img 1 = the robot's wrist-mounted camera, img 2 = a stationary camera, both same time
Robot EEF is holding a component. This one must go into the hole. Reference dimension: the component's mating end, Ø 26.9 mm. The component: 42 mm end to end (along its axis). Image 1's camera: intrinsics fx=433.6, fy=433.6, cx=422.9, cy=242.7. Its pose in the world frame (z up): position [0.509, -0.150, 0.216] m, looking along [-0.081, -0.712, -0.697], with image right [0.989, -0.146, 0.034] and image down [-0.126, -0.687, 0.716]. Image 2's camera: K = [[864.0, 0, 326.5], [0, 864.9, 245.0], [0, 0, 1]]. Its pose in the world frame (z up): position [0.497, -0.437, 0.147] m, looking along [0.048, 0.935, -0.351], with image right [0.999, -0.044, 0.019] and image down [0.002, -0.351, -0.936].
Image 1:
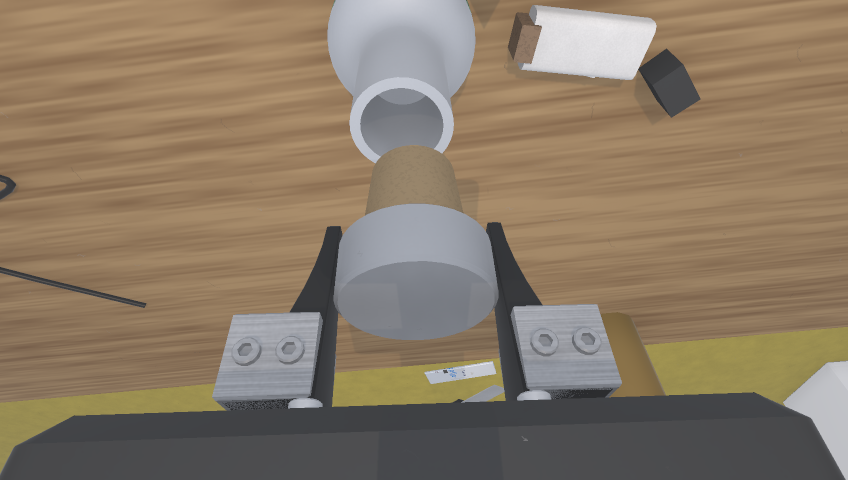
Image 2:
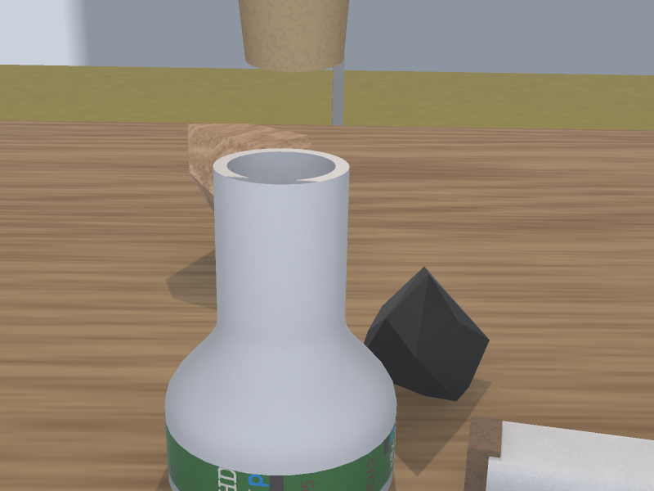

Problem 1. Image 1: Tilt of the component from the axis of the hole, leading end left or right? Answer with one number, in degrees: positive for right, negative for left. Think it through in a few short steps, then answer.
Leading end at (413, 177)
30 mm back along its center line: (415, 262)
If it were straight, that would be at (415, 253)
The difference has a component of 0.0 px right
At about 4.12 px/mm, that's 0.0 / 4.12 = 0.0 mm
Its rear end leans asin(0.0 / 30) = 0° that way
Answer: 0
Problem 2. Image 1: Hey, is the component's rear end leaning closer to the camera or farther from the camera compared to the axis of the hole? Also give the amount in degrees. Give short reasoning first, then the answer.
If it were straight, the component would be seen about 37° from end-on
It's seen about 44° from end-on
Its rear end leans 44 - 37 = 7° farther from the camera, so its leading end points closer to the camera
Answer: farther, 7°
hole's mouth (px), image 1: (402, 127)
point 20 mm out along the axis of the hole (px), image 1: (402, 163)
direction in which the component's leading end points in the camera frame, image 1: [-0.03, -0.79, 0.61]
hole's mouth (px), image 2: (281, 165)
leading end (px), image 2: (294, 58)
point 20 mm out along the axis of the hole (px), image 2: (281, 85)
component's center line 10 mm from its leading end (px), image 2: (294, 16)
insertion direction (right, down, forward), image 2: [-0.02, 0.94, 0.35]
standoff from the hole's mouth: 26.7 mm
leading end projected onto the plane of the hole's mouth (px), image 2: (293, 166)
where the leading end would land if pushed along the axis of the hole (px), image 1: (411, 128)
